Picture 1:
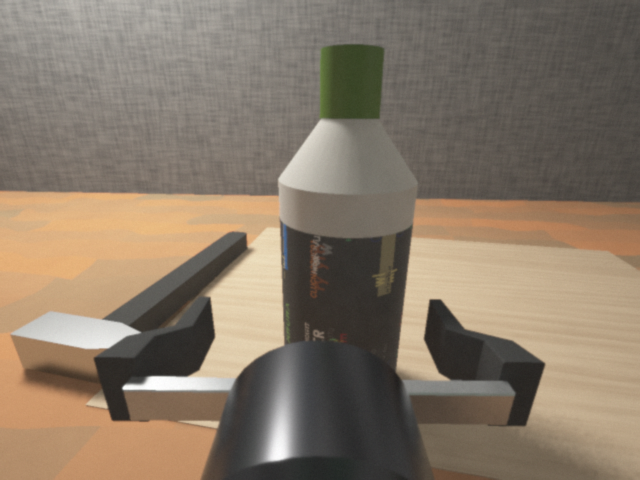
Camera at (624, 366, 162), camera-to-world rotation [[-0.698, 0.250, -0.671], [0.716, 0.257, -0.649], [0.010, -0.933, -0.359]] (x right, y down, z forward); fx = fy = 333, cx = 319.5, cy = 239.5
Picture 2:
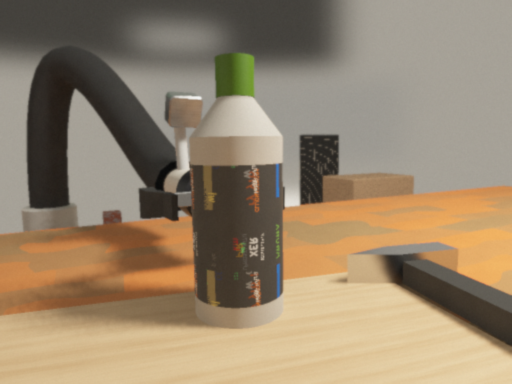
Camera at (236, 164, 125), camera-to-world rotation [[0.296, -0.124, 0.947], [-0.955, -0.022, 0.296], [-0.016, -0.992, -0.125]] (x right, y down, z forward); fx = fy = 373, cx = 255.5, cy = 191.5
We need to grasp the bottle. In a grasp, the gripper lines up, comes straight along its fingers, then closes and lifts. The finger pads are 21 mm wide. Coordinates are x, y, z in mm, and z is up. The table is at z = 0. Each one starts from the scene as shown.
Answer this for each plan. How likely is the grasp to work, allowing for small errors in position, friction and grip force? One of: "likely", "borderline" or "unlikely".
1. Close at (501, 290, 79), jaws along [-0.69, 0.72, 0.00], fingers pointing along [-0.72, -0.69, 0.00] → unlikely
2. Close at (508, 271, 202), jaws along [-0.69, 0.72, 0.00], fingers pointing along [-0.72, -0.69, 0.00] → unlikely
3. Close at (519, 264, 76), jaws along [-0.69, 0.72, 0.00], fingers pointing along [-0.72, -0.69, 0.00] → borderline
